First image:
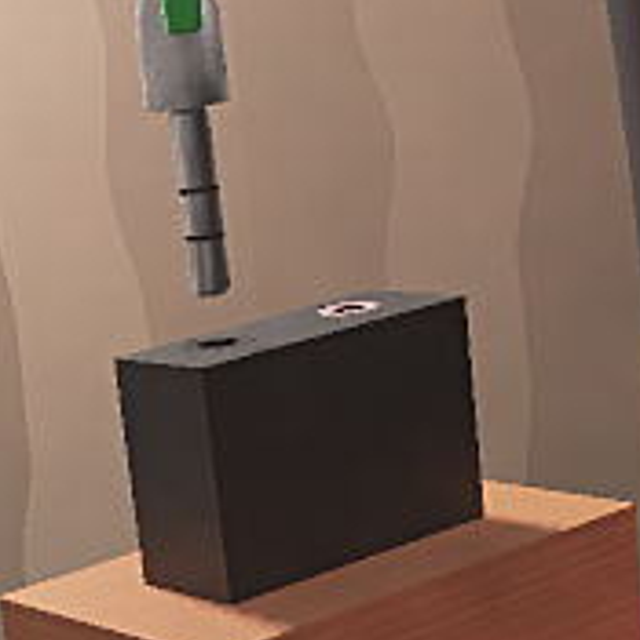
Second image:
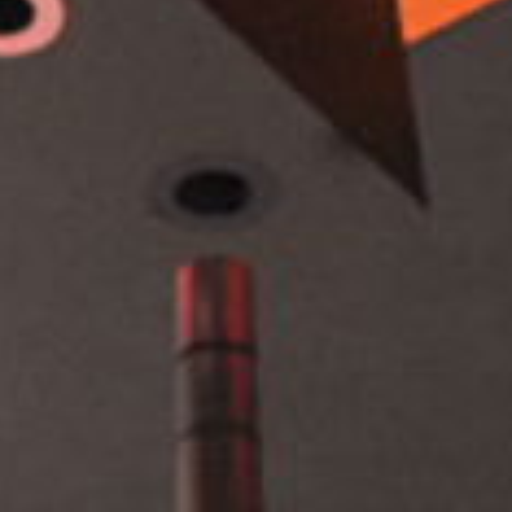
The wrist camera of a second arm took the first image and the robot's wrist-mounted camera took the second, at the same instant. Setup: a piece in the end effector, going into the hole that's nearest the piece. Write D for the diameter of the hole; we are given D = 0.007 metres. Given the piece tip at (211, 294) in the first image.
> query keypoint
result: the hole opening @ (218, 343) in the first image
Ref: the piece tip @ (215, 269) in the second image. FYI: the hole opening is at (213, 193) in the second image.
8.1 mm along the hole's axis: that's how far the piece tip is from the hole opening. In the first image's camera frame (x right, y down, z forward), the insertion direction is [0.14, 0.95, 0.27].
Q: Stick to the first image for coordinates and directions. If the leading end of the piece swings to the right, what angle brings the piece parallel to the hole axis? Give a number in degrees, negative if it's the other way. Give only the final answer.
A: -0.3
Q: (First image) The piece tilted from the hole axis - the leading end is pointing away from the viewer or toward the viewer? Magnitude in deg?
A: 0.0°
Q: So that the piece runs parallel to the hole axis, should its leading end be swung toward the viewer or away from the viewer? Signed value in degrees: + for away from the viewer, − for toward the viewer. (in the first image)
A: 0.0
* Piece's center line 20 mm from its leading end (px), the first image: (196, 169)
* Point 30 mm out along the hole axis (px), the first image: (195, 157)
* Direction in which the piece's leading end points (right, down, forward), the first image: [0.15, 0.95, 0.27]
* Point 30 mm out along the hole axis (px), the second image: (220, 500)
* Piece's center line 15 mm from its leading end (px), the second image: (218, 423)
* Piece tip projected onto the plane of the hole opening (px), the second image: (213, 193)
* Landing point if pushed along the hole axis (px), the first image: (217, 343)
